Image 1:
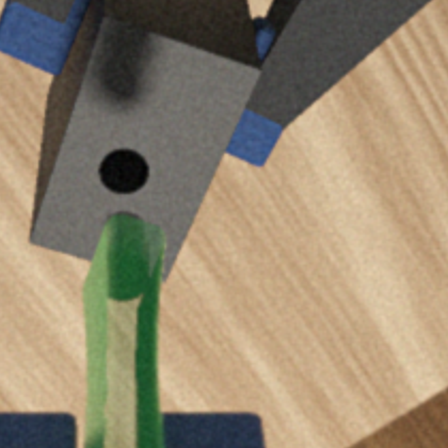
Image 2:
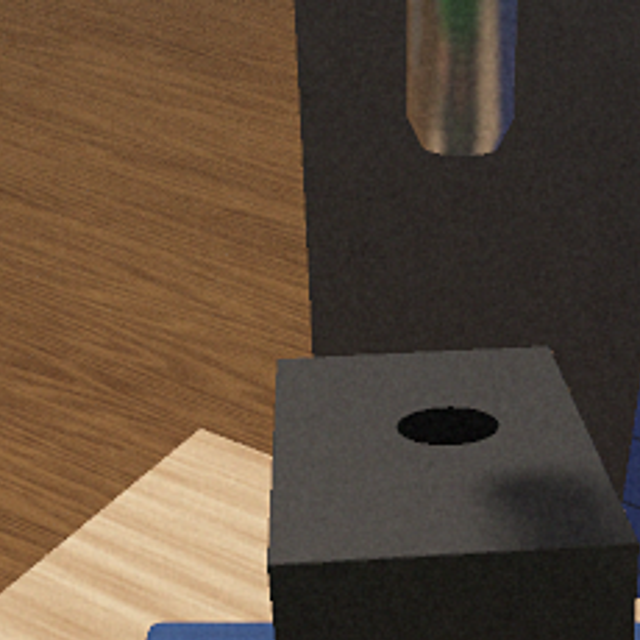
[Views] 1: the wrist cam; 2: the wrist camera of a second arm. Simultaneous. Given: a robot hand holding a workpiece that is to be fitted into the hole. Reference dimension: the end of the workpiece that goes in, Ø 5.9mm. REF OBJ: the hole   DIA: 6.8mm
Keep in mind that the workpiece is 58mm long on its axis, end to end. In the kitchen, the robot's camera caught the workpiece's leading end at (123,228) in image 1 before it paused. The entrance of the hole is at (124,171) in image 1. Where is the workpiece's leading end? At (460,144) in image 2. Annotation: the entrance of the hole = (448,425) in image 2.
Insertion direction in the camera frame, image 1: [0.02, -0.71, 0.70]
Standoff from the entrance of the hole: 17.9 mm
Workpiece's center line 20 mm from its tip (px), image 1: (122,321)
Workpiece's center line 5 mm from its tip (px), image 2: (461,49)
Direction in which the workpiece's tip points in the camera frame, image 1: [0.02, -0.66, 0.75]
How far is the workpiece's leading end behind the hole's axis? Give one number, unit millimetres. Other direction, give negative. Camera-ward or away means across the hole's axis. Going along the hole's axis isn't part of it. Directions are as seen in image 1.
-2.7
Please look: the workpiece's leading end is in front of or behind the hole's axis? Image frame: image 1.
In front
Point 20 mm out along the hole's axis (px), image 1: (123,257)
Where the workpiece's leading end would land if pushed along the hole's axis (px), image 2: (464,439)
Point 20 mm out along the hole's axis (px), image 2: (440,98)
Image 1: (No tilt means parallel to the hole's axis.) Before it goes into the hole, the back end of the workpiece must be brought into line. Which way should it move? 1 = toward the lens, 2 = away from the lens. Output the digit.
2
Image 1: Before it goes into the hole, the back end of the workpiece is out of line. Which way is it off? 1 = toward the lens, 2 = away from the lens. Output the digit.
1
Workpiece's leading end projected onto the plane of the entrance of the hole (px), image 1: (124,153)
